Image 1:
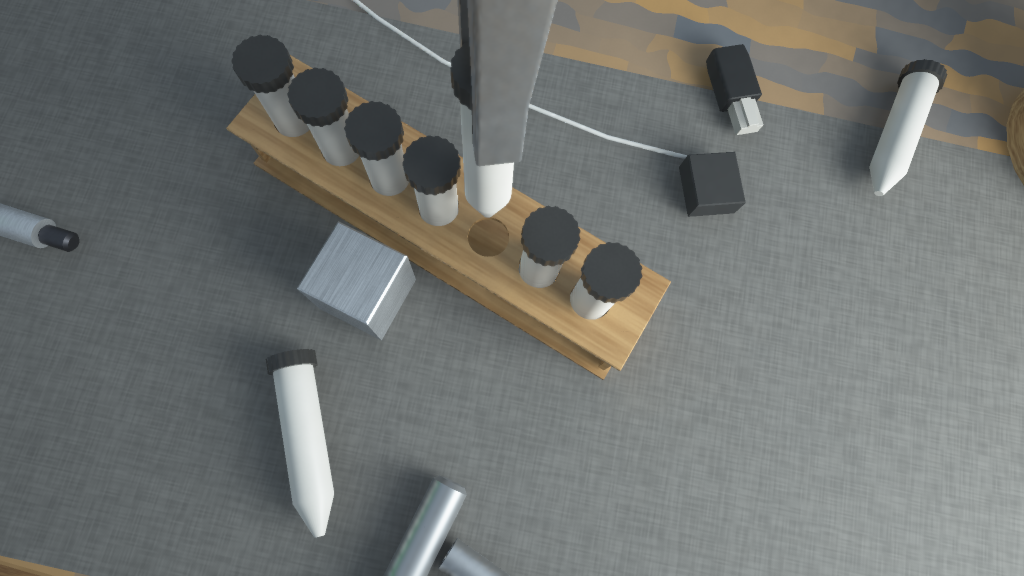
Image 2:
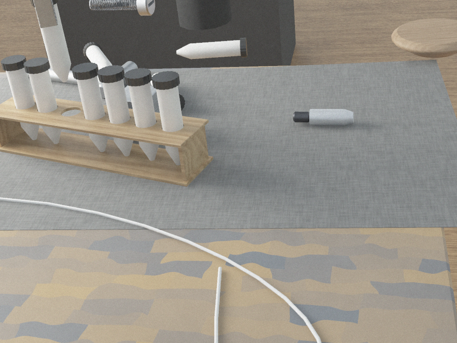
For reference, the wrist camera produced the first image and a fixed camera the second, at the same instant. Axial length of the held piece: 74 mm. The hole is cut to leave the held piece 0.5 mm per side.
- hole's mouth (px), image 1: [488, 236]
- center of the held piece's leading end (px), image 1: [487, 212]
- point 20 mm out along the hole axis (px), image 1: [489, 219]
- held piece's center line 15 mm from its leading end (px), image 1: [488, 190]
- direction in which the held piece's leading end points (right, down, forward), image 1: [-0.04, 0.38, 0.92]
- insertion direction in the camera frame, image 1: [-0.05, 0.24, 0.97]
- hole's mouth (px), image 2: [70, 111]
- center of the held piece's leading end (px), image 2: [64, 81]
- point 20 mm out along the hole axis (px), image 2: [65, 89]
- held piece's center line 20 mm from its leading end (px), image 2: [59, 59]
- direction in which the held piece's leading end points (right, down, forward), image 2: [0.07, 0.78, 0.63]
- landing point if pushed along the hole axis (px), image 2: [71, 111]
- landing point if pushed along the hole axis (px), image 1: [486, 237]

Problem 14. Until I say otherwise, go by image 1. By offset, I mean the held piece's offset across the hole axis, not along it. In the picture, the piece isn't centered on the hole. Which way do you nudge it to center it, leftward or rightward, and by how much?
Rightward, 1 mm

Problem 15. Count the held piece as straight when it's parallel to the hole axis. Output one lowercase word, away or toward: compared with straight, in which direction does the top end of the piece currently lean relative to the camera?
away

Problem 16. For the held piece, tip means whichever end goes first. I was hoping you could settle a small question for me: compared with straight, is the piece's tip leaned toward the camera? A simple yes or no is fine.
Yes

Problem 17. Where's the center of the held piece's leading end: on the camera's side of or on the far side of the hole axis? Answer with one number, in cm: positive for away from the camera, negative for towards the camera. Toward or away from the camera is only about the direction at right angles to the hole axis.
0.0
